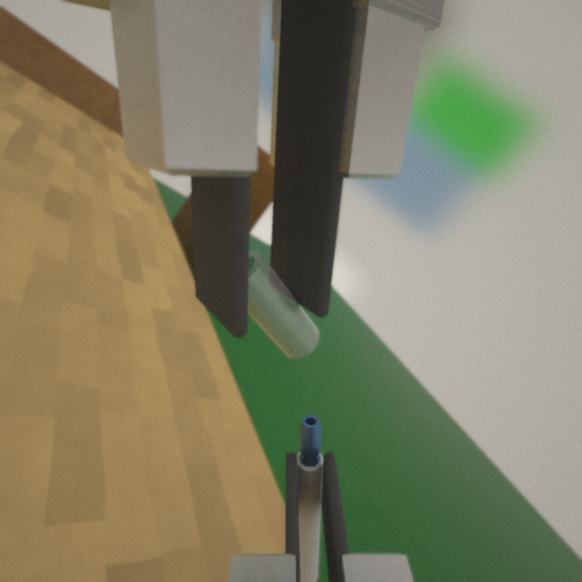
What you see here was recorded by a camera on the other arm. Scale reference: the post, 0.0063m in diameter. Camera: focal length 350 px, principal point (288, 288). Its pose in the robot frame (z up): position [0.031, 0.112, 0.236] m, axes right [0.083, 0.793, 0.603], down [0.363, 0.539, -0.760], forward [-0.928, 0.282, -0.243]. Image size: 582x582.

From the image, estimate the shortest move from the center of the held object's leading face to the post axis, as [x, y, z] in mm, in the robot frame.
[-2.2, 2.6, 1.9]
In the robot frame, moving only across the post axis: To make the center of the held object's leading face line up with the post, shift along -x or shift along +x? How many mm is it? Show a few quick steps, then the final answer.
Move right ≈ 2.9 mm, along [0.14, 0.79, 0.60]
Move farther from the camera ≈ 2.6 mm, along [-0.99, 0.11, 0.09]
x: 2.9 × 0.14 + 2.6 × -0.99 = -2.2 mm
Final answer: -x, 2.2 mm
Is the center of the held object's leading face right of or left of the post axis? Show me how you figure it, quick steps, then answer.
Leading end at (301, 342), post at (310, 421)
Gap along the axis ≈ 27.0 mm
Pushed straight on, it lands at (300, 427)
Its miss has a component of 10.3 px left
Scale that way ≈ 3.58 px/mm
Offset = 10.3 / 3.58 = 2.9 mm
Final answer: Left
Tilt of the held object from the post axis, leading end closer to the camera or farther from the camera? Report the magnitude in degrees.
Farther, 22°
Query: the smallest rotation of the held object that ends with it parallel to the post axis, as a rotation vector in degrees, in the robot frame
[-31, -13, -10]
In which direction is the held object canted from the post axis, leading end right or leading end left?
Right
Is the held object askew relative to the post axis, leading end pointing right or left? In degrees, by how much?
Right, 28°
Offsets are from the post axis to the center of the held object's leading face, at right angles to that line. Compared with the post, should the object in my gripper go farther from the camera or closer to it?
It should go farther from the camera.
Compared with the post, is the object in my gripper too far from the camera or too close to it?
It's too close to the camera.
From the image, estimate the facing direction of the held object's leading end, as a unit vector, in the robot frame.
[-0.26, 0.90, -0.35]
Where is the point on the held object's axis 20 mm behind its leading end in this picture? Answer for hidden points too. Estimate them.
(258, 289)
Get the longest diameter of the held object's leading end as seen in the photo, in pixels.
40 px
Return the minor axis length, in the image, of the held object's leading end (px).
28 px
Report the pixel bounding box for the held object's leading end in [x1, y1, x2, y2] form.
[284, 325, 319, 359]
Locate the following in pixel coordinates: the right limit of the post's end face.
(319, 421)
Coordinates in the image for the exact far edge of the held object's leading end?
(299, 327)
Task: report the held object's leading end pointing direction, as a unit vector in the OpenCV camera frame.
[0.48, 0.65, 0.58]
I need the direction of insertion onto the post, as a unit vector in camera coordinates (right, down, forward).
[0.00, 0.93, 0.36]
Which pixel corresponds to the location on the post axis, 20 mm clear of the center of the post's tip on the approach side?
(312, 360)
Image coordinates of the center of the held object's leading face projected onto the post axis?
(313, 337)
